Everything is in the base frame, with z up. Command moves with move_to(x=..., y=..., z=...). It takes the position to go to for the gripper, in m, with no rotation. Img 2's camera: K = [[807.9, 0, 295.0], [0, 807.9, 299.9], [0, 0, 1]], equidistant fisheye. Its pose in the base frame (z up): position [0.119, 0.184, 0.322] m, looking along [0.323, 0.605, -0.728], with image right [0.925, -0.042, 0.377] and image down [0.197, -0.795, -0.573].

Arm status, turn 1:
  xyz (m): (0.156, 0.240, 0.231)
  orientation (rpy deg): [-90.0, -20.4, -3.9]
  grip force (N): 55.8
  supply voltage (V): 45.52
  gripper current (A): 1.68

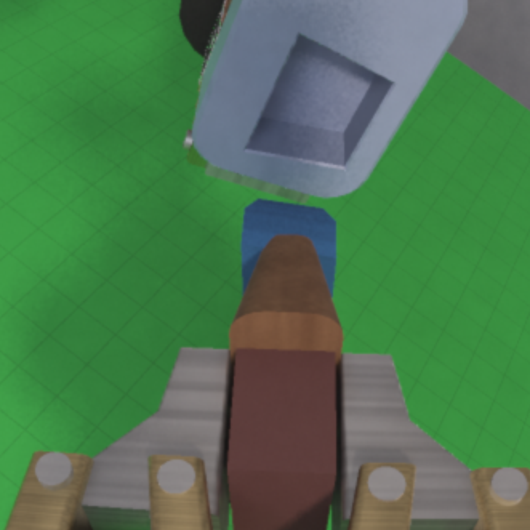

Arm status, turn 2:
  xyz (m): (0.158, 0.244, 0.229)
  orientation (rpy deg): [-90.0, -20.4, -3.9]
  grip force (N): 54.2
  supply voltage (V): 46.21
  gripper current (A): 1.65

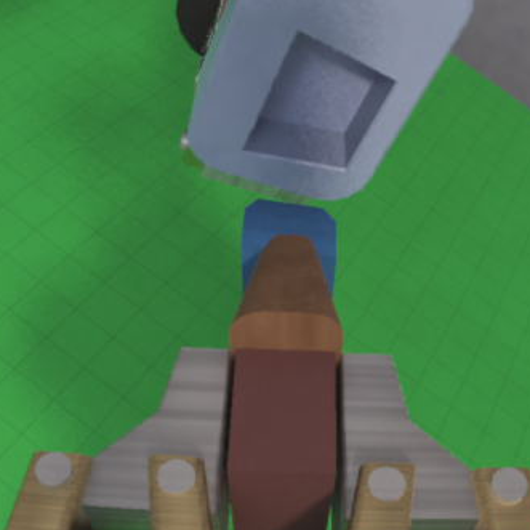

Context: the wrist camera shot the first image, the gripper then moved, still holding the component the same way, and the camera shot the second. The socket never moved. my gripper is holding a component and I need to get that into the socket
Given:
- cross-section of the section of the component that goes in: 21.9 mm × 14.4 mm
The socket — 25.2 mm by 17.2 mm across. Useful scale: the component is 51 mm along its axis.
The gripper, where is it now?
(0.158, 0.244, 0.229)
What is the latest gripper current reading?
1.65 A
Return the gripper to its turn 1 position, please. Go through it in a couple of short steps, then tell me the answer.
Now at (0.158, 0.244, 0.229)
Move by (-0.002, -0.004, 0.002)
x: 0.158 - 0.002 = 0.156
y: 0.244 - 0.004 = 0.240
z: 0.229 + 0.002 = 0.231
Answer: move_to(x=0.156, y=0.240, z=0.231)
